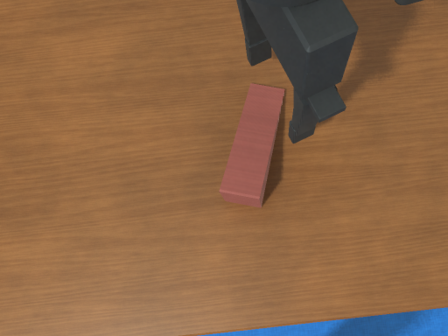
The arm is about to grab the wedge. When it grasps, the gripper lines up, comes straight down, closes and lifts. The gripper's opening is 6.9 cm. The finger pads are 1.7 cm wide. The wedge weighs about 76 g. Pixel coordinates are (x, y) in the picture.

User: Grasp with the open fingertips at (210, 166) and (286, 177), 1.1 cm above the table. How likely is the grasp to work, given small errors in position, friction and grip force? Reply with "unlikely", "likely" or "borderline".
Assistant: likely
